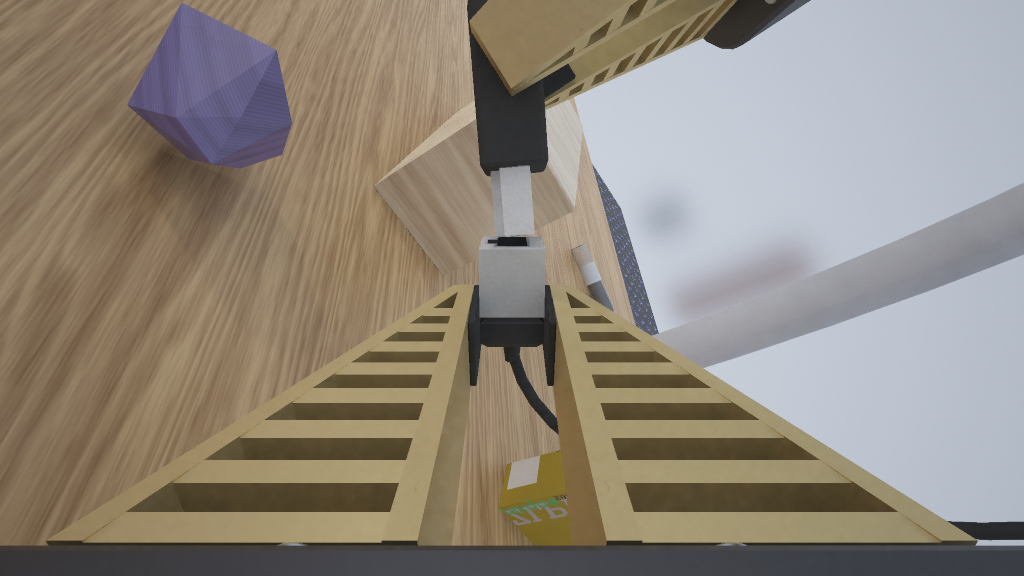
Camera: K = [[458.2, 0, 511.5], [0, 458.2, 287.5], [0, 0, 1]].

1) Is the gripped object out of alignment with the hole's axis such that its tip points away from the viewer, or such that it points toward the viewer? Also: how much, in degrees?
toward, 10°
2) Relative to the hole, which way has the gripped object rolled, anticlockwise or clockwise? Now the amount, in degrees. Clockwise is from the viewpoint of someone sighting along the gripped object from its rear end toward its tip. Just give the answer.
clockwise, 1°
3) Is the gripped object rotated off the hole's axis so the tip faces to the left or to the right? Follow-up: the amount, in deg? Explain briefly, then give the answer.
Tip at [519, 235]
30 mm back along its center line: [509, 102]
If it were straight, that would be at [520, 96]
The difference has a component of 10.8 px to the left
At about 4.55 px/mm, that's 10.8 / 4.55 = 2.4 mm
Its rear end leans asin(2.4 / 30) = 5° that way, so its tip points to the right
Final answer: right, 5°
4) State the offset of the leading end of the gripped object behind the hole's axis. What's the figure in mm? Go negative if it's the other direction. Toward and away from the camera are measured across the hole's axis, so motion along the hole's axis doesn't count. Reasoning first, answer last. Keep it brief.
Tip at [519, 235], hole at [512, 241]
Gap along the axis ≈ 1.4 mm
Pushed straight in, it lands at [519, 241]
Its miss has a component of 0.1 px away from the viewer
Scale that way ≈ 0.78 px/mm
Offset = 0.1 / 0.78 = 0.1 mm
Final answer: 0.1
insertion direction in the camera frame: [0.00, 0.96, 0.28]
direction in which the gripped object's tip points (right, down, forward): [0.08, 0.99, 0.11]
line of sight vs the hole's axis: 80°
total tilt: 11°
